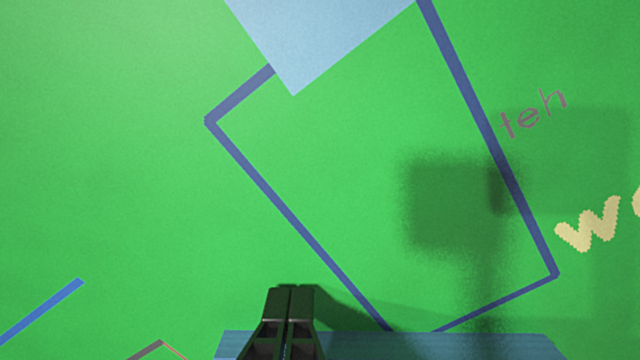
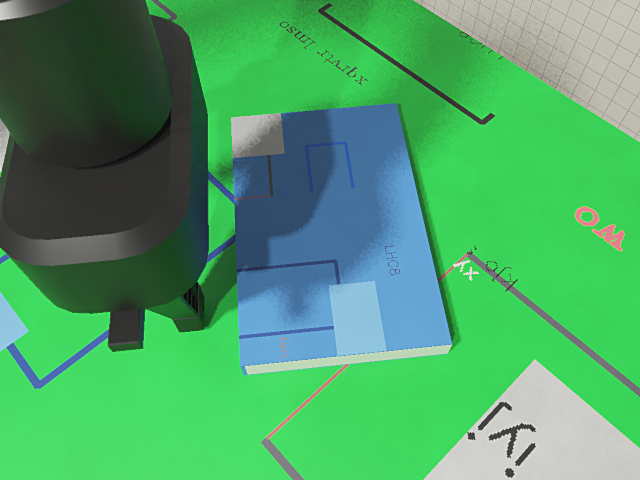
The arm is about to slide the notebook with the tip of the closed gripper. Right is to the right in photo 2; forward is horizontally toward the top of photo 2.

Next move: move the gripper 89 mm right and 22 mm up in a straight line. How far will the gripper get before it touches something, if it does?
About 19 mm
